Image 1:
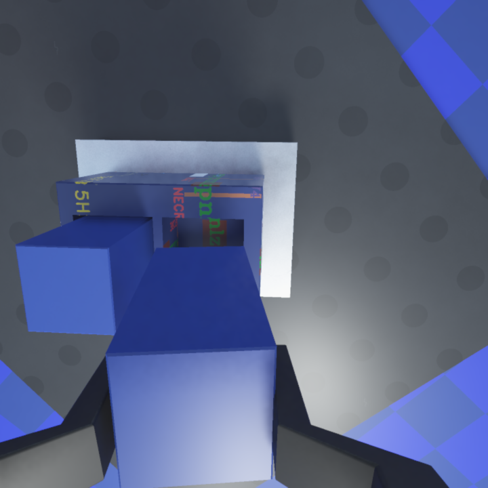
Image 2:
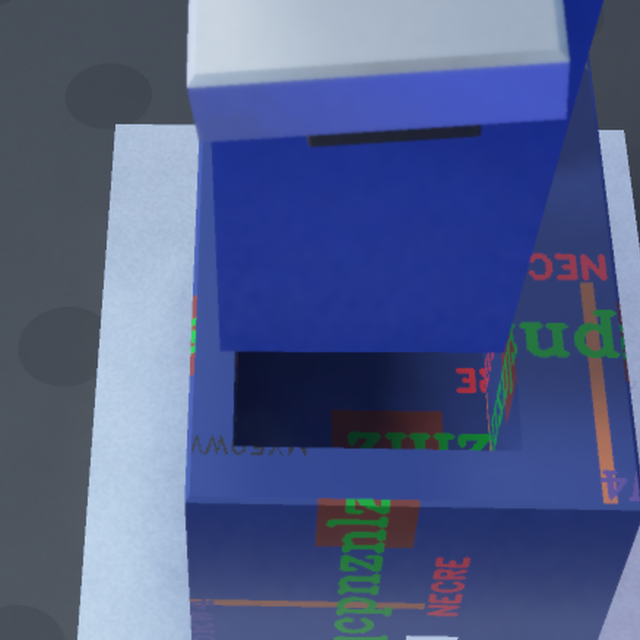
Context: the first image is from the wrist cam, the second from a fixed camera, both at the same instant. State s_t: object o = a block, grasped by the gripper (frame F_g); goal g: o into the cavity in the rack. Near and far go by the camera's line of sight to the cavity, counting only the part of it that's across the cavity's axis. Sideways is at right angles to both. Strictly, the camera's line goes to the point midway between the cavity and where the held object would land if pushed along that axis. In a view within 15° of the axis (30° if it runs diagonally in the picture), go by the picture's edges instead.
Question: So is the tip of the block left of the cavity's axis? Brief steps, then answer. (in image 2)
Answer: Leading end at x=358, y=229, cavity at x=373, y=328
Gap along the axis ≈ 26.3 mm
Pushed straight in, it lands at x=348, y=352
Its miss has a component of 23.4 px left
Scale that way ≈ 7.75 px/mm
Offset = 23.4 / 7.75 = 3.0 mm
Final answer: yes
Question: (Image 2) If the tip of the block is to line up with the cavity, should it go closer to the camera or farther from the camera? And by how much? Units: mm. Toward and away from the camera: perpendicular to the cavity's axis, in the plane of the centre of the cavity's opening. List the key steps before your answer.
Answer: Image 2: leading end at x=358, y=229, cavity at x=373, y=328
Image 1: leading end at x=201, y=287, cavity at x=203, y=257
Let g be the gap along the axis, d the offset away from image 2's camera, and s the offset to the right in image 2
s ≈ -3.0 mm
In image 2 it looks 11.4 mm out along the axis: 0.56 g + 0.83 d + 0.01 s = 11.4
In image 1 it looks 4.9 mm across the axis (right is positive): -0.92 d - 0.39 s = 4.9
Solving: g = 26.4 mm, d = -4.1 mm
Final answer: farther, 4.1 mm
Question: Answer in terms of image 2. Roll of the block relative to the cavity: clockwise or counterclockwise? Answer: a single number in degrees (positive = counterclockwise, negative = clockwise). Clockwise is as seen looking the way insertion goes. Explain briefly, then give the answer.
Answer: Across its leading end, its midline runs from x=225, y=229 to x=492, y=229
Matched to the cavity, that would run from x=225, y=227 to x=492, y=230
So it's rolled about 1° counterclockwise
Final answer: 1
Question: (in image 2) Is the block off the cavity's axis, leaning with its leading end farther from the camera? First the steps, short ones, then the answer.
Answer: If it were straight, the block would be seen about 37° from end-on
It's seen about 29° from end-on
Its tail end leans 37 - 29 = 8° closer to the camera, so its leading end points farther from the camera
Final answer: yes
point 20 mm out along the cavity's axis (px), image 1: x=194, y=272
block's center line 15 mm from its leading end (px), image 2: x=365, y=164
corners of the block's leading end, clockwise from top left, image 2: x=227, y=116, x=485, y=116, x=499, y=350, x=224, y=349
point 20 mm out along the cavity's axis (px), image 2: x=383, y=236
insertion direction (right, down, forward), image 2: [0.01, 0.58, 0.81]
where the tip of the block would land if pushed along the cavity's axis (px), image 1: x=211, y=265
